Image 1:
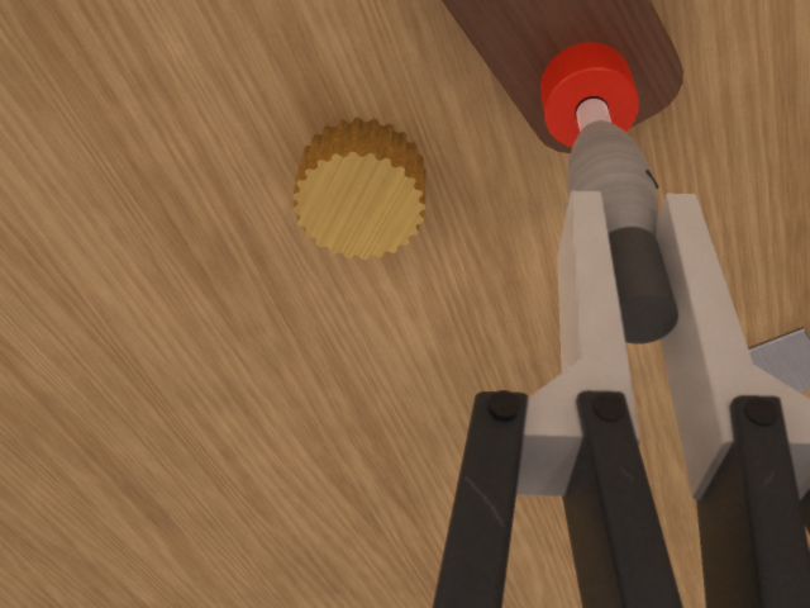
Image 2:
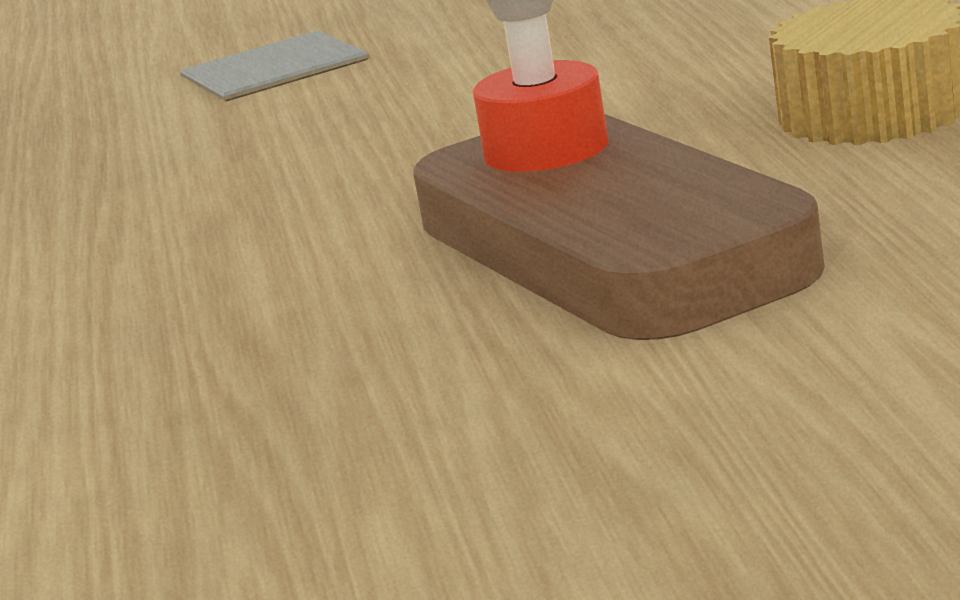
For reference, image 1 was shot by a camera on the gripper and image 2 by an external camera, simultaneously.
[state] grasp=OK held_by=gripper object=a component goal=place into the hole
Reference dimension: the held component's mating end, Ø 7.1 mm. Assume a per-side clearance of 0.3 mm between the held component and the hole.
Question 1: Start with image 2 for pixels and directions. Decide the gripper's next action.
It's lined up and straight, so guide it straight in.
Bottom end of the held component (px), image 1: (591, 111)
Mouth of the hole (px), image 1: (591, 110)
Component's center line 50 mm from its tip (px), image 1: (626, 250)
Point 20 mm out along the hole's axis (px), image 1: (603, 159)
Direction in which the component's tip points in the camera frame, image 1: [0.03, -0.68, 0.73]
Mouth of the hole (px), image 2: (534, 79)
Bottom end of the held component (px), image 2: (534, 78)
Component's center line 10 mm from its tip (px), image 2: (525, 21)
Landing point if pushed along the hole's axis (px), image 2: (534, 79)
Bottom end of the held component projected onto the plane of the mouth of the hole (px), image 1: (591, 111)
